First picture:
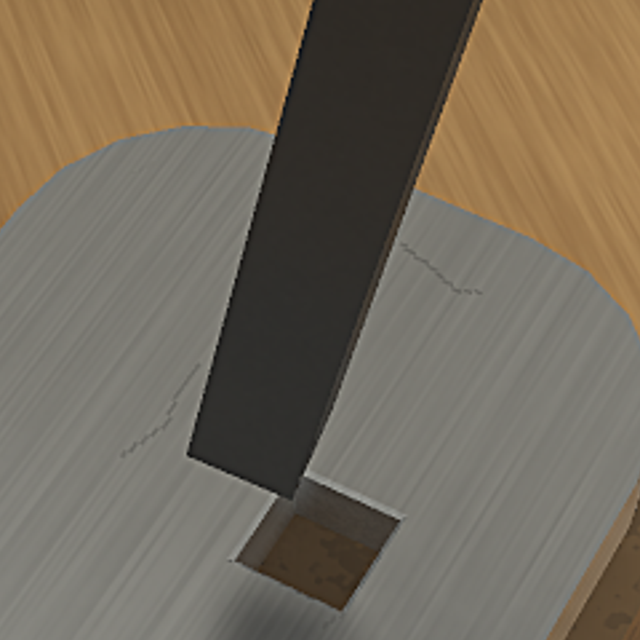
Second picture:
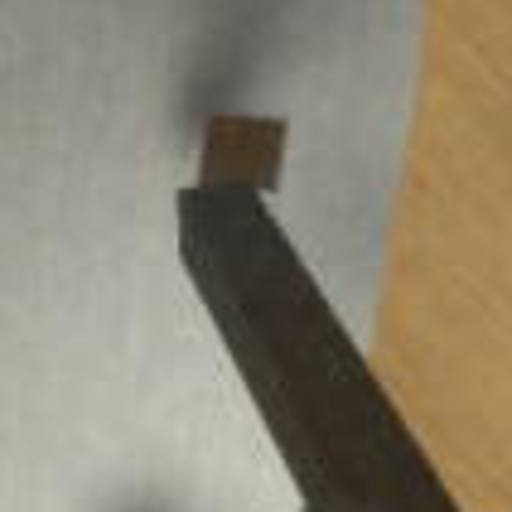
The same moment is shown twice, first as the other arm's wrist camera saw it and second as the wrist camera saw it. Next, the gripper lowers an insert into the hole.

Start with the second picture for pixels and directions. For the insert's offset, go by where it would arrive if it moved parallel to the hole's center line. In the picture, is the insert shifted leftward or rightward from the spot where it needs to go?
It's shifted leftward.
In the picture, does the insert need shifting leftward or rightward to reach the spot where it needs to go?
It needs shifting rightward.
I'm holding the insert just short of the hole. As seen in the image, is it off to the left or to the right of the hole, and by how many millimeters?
To the left, 3.6 mm
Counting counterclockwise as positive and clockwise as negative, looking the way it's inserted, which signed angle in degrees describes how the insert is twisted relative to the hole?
8.7°
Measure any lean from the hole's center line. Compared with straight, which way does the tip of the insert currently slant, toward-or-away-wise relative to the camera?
Toward the camera
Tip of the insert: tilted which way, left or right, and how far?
11.5° to the left
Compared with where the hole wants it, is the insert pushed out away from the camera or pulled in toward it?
Pushed out
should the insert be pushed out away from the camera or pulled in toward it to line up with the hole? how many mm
pulled in toward the camera, 1.1 mm
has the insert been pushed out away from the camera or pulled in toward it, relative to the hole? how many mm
pushed out away from the camera, 1.1 mm
